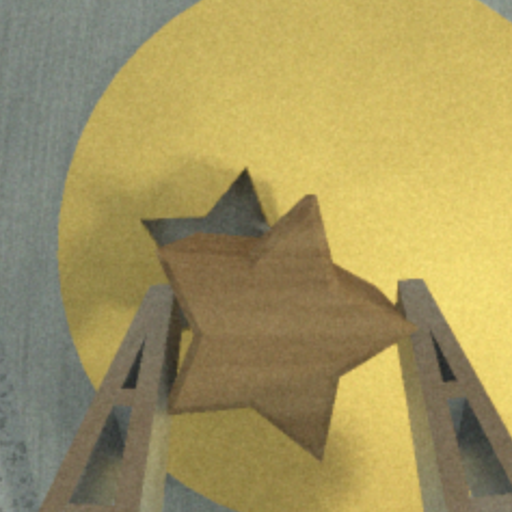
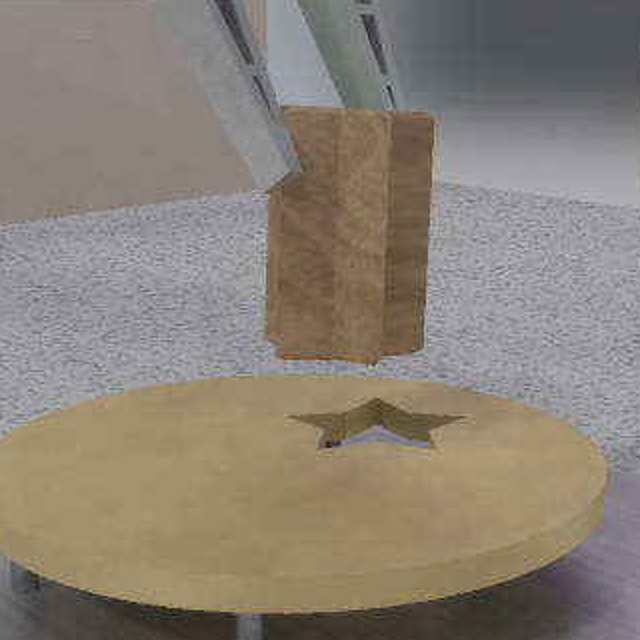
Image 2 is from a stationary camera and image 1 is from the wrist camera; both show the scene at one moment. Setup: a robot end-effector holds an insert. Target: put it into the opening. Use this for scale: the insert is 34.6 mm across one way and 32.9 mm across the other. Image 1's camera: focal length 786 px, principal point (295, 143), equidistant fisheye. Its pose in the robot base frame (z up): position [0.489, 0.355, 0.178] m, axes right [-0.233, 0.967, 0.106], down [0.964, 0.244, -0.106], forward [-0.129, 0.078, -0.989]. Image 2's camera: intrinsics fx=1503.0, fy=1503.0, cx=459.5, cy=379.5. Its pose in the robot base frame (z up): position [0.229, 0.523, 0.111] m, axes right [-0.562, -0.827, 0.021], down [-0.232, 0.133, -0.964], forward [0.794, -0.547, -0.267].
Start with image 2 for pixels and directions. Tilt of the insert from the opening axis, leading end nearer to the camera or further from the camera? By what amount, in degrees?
nearer, 5°
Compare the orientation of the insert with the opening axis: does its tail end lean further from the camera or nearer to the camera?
further
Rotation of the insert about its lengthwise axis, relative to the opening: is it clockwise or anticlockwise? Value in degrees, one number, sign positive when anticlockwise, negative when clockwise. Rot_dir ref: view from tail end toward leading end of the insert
-8
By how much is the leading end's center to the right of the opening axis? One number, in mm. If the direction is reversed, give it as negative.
-8.2
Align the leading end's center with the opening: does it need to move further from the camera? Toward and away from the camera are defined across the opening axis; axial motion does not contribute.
yes
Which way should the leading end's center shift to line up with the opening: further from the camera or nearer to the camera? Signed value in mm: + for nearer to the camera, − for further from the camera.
-3.6
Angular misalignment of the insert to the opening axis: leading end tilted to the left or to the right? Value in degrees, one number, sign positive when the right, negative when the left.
-2
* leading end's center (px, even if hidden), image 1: (277, 287)
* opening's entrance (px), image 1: (230, 266)
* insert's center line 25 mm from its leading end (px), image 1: (276, 306)
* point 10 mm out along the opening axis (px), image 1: (232, 268)
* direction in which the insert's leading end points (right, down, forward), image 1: [-0.01, 0.07, 1.00]
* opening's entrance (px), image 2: (377, 425)
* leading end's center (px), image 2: (339, 353)
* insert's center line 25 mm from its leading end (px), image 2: (343, 234)
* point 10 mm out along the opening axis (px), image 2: (377, 380)
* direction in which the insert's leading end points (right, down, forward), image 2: [-0.05, 0.98, 0.17]
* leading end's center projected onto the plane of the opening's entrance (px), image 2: (339, 429)
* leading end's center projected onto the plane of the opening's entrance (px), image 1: (270, 281)
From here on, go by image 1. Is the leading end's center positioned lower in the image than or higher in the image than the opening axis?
lower
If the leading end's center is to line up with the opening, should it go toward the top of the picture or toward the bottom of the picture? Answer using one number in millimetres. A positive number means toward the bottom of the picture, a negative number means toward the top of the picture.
-3.1
